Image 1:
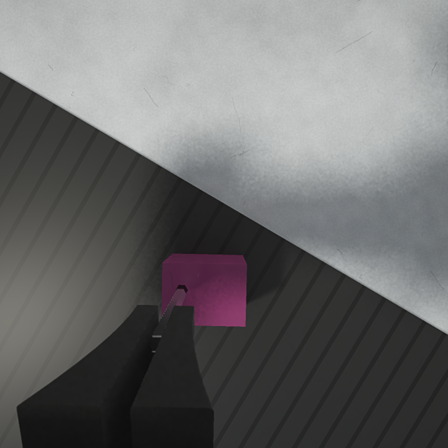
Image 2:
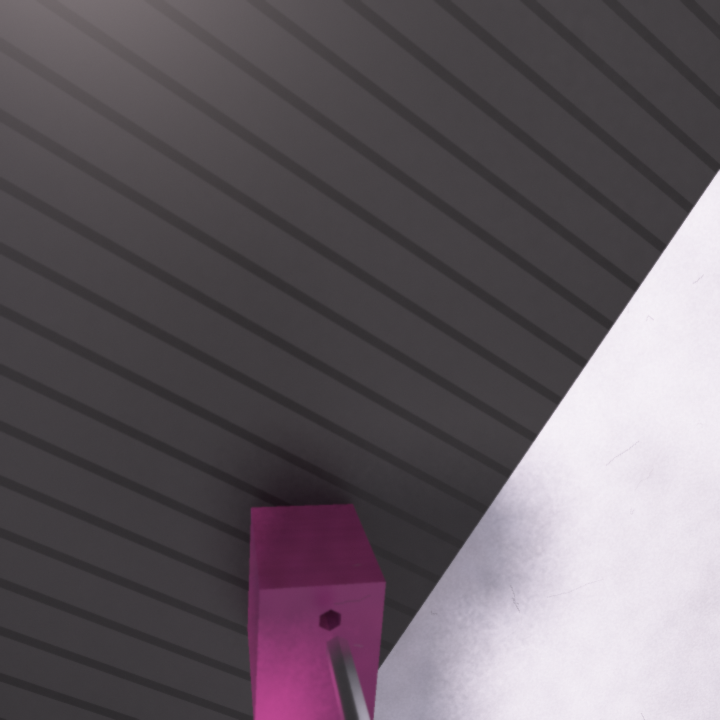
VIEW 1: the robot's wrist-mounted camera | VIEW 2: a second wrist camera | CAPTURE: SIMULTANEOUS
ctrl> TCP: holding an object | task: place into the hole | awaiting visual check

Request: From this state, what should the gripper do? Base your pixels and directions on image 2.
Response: It's lined up and straight, so slide it straight in.
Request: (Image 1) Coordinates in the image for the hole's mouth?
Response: (181, 290)
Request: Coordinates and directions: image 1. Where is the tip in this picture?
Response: (180, 293)
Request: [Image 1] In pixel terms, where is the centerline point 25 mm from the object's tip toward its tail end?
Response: (172, 310)
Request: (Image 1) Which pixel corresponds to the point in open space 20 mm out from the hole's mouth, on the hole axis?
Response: (176, 301)
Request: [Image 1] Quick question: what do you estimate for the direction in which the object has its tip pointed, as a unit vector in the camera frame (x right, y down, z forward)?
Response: [-0.01, -0.04, 1.00]
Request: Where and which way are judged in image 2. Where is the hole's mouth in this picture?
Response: (330, 620)
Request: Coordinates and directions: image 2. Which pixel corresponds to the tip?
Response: (336, 645)
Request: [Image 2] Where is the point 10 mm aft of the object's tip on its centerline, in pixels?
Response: (346, 683)
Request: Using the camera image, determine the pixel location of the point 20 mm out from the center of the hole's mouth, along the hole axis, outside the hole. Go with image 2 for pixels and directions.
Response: (349, 694)
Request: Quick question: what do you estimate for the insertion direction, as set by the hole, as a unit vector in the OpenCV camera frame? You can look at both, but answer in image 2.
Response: [-0.21, -0.25, 0.94]
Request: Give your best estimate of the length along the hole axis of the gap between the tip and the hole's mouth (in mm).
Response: 7.3
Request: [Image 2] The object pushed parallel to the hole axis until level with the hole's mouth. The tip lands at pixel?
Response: (330, 621)
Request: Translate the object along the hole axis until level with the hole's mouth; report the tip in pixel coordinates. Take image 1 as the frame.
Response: (182, 290)
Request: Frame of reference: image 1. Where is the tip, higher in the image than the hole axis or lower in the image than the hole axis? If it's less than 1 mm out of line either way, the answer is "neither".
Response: neither
